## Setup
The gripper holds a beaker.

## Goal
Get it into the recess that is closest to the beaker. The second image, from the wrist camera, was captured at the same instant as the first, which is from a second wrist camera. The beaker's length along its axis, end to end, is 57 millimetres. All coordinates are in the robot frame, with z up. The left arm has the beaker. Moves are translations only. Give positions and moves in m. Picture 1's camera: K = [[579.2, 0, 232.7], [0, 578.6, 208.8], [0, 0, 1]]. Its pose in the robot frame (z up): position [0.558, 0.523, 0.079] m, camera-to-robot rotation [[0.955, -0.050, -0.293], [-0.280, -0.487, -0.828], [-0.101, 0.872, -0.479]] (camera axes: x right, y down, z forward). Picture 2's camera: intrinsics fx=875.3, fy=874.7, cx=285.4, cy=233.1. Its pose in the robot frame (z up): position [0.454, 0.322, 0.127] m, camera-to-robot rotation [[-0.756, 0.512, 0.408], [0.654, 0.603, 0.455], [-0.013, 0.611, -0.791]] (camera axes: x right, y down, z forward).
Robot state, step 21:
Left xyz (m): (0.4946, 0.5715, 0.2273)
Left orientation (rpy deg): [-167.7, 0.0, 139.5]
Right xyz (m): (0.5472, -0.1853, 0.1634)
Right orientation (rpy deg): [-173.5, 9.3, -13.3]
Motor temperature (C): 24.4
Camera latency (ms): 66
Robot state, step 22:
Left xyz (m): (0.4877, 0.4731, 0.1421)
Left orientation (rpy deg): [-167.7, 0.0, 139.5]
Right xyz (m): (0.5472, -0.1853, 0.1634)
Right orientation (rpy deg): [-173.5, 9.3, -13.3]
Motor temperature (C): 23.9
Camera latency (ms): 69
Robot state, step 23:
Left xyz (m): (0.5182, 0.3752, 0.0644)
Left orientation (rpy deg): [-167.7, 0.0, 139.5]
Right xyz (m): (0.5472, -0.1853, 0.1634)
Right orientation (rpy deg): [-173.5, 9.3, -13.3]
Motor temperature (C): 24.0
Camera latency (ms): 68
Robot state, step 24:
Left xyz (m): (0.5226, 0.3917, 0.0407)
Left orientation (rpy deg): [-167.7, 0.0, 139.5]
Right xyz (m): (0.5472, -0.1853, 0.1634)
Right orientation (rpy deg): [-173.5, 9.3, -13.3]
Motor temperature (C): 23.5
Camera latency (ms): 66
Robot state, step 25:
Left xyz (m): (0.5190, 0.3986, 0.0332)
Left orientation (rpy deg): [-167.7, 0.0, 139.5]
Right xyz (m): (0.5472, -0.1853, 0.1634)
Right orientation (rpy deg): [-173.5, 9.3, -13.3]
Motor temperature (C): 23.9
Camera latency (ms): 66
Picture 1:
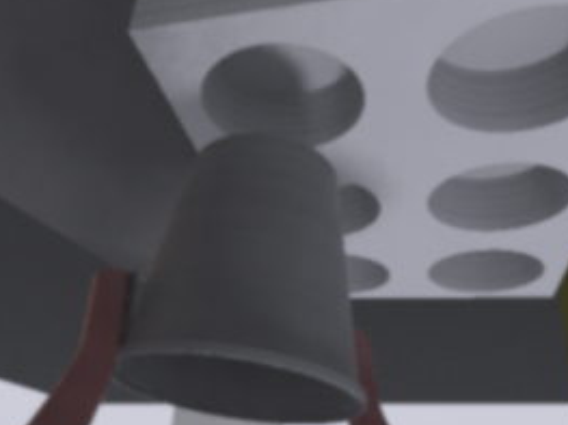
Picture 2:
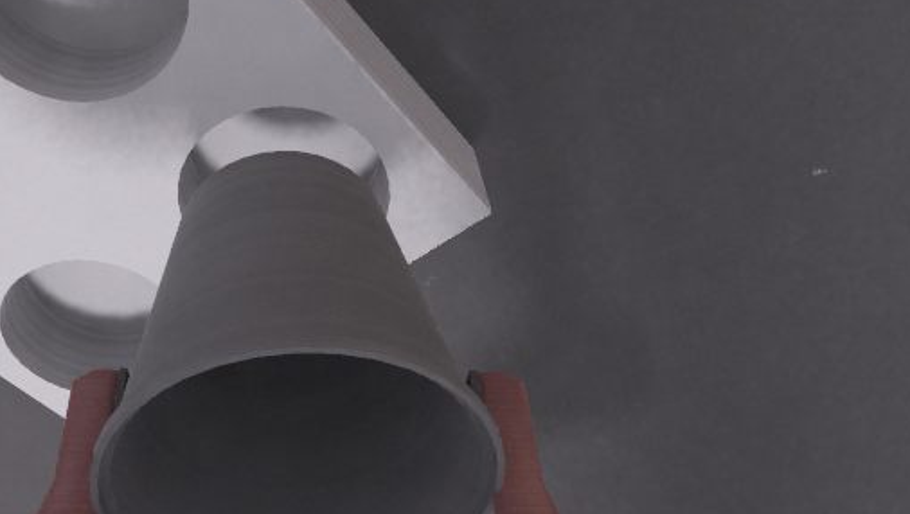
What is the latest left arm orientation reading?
[-167.7, 0.0, 139.5]

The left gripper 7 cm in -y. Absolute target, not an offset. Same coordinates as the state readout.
(0.5190, 0.3286, 0.0332)

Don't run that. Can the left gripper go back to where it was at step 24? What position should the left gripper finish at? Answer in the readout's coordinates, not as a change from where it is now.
(0.5226, 0.3917, 0.0407)

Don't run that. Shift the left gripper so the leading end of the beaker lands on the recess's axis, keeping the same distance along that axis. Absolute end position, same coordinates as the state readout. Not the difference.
(0.5233, 0.4034, 0.0332)
